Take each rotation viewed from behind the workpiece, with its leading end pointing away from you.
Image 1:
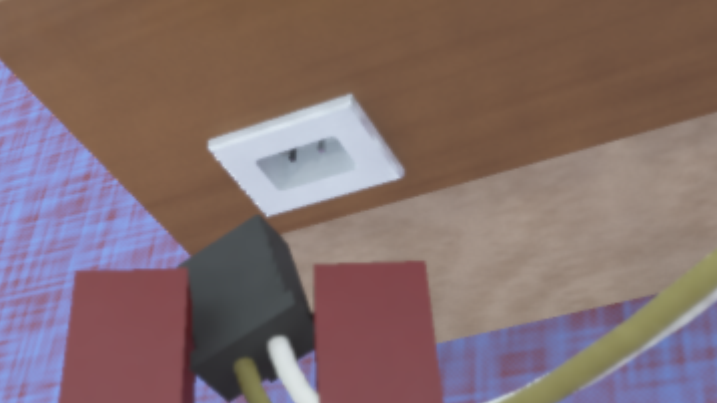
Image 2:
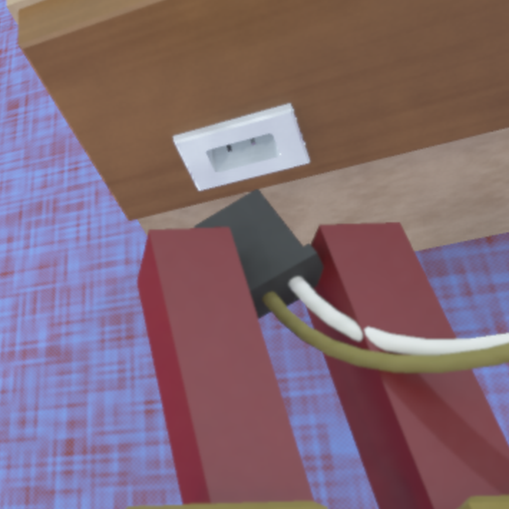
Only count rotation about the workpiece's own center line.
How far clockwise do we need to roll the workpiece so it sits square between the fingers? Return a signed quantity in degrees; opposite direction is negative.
30.9

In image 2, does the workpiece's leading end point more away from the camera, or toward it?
Away

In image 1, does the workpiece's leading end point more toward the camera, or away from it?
Away

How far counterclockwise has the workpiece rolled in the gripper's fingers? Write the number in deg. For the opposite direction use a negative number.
30.9
